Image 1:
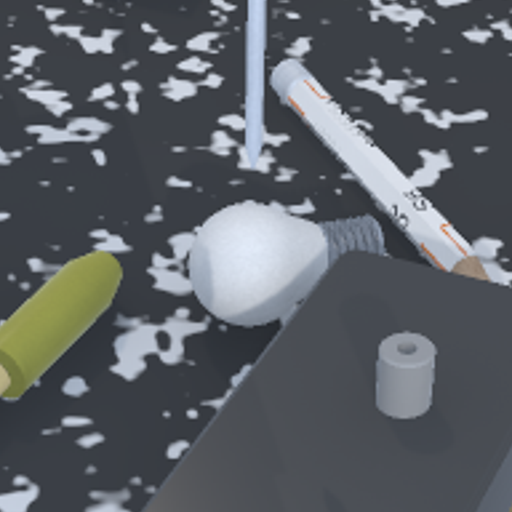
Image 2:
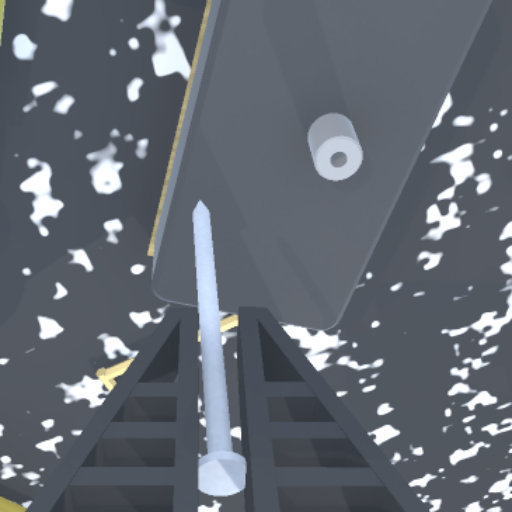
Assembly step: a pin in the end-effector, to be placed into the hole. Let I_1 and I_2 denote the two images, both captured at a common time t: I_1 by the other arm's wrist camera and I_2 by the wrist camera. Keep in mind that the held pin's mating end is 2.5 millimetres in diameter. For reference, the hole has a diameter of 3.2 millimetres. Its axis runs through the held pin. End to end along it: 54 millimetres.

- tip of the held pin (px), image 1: [253, 169]
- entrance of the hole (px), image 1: [407, 348]
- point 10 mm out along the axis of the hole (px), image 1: [411, 296]
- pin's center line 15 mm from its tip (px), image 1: [255, 76]
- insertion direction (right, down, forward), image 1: [0.06, 0.68, 0.73]
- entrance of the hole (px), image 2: [338, 159]
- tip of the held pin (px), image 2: [200, 201]
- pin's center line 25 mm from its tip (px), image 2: [207, 298]
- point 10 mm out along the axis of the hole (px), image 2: [347, 185]
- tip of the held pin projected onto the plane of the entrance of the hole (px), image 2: [199, 130]
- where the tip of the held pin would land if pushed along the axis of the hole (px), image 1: [255, 309]
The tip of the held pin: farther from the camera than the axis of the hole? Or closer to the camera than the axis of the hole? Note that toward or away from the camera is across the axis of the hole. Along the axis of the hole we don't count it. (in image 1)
farther
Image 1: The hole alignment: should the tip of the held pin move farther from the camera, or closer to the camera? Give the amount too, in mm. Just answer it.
9.9 mm closer
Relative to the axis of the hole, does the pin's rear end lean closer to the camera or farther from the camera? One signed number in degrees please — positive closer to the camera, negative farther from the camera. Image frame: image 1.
0
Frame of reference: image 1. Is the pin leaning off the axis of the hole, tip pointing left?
yes
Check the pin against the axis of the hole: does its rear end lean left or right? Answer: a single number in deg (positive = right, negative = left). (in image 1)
2
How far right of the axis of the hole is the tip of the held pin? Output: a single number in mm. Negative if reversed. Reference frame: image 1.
-24.6
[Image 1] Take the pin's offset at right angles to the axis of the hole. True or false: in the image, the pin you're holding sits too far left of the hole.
True
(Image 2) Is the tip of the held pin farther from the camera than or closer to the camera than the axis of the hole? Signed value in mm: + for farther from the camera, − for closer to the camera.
-11.5
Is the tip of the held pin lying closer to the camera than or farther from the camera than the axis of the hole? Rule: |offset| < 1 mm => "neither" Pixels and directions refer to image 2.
closer
